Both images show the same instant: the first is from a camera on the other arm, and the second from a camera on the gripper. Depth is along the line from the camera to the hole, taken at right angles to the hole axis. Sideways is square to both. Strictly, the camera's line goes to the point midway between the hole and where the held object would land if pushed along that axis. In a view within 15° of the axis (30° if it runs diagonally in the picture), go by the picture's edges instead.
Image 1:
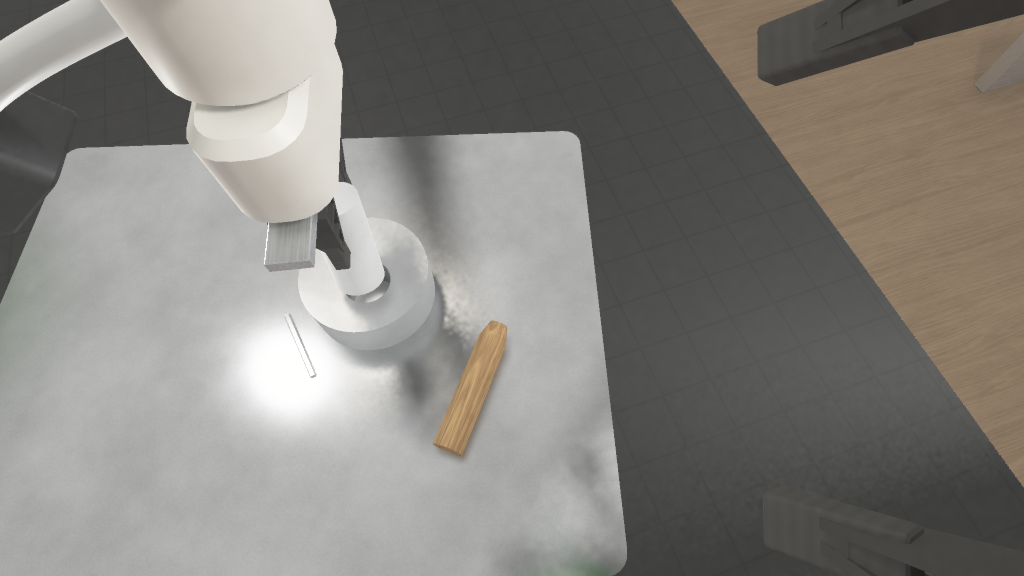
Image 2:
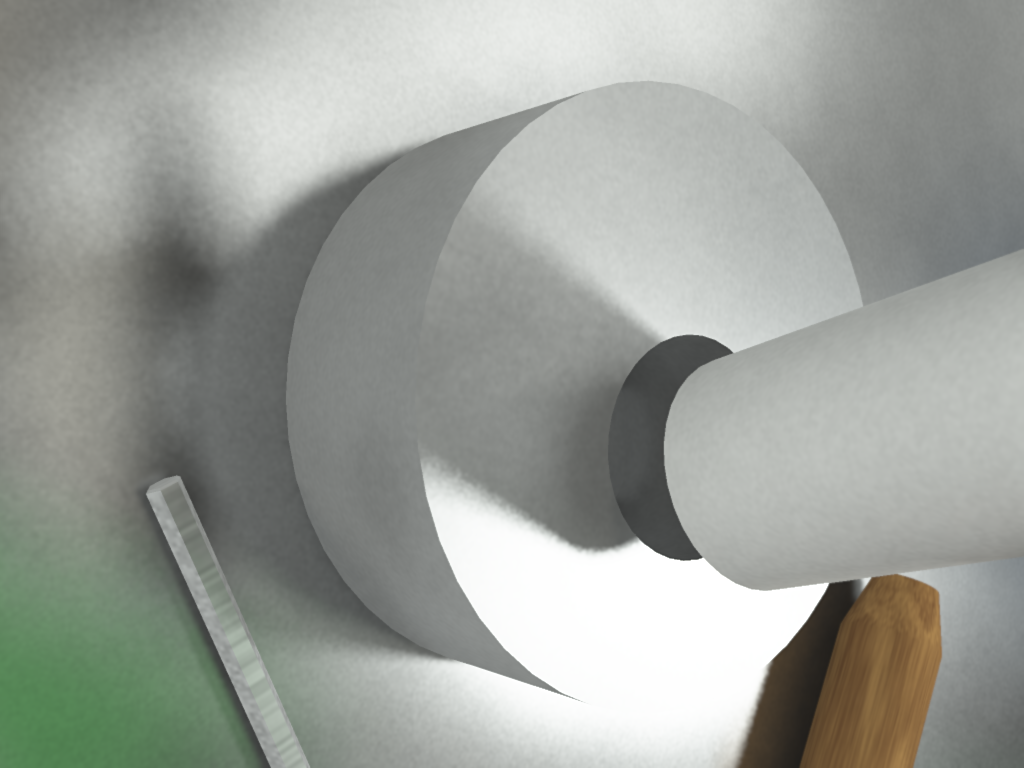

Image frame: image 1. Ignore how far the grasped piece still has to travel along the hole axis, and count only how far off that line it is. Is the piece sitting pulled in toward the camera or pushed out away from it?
Pulled in toward the camera, 1.9 mm.

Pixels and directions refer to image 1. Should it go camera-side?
No.

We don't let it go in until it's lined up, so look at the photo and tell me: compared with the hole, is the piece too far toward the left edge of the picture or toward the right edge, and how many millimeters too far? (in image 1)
Toward the left edge, 1.9 mm

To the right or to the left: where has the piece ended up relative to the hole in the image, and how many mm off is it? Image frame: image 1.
To the left, 1.9 mm

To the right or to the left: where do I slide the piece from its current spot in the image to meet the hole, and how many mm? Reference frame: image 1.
To the right, 1.9 mm

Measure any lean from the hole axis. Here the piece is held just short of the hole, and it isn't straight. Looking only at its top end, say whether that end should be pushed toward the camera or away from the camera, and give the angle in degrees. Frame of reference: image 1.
Toward the camera, 13°

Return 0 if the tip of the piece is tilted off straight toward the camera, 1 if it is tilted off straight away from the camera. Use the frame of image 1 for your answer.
0

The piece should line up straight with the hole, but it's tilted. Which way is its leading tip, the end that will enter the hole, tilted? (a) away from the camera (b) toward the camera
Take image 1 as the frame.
b
